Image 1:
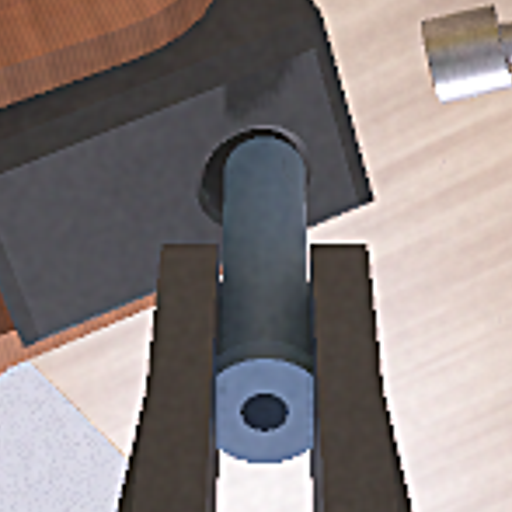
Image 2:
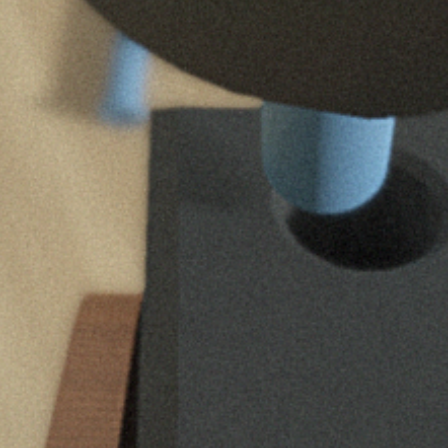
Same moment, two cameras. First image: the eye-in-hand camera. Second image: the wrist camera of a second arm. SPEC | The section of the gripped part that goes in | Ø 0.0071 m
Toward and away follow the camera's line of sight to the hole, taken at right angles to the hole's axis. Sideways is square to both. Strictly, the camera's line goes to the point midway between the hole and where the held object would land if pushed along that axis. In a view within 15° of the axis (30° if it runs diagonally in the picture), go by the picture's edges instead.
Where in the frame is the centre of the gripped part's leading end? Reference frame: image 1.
(264, 171)
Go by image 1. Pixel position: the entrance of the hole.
(254, 178)
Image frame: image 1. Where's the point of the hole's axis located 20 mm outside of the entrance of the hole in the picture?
(324, 317)
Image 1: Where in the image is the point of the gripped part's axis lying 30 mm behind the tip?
(264, 410)
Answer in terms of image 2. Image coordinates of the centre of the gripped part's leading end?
(325, 158)
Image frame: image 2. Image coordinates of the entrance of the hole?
(365, 202)
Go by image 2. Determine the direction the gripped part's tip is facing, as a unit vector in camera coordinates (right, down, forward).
[-0.12, 0.50, 0.86]
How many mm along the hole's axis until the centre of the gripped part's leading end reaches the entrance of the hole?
2.9 mm
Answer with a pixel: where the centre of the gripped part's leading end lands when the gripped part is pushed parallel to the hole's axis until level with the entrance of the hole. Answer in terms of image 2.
(321, 193)
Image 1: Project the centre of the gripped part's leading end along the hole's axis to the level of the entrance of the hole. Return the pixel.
(255, 153)
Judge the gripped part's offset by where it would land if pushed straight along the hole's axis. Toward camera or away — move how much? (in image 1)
2.4 mm away from the camera.
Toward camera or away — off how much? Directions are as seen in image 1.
2.4 mm toward the camera.
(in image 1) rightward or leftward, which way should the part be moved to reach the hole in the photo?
leftward
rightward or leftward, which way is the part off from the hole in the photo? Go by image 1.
rightward
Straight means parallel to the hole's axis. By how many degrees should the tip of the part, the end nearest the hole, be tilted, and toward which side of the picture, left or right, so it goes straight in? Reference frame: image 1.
16° to the left
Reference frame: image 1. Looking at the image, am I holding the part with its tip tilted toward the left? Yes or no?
No
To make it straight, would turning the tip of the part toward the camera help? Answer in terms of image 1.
Yes
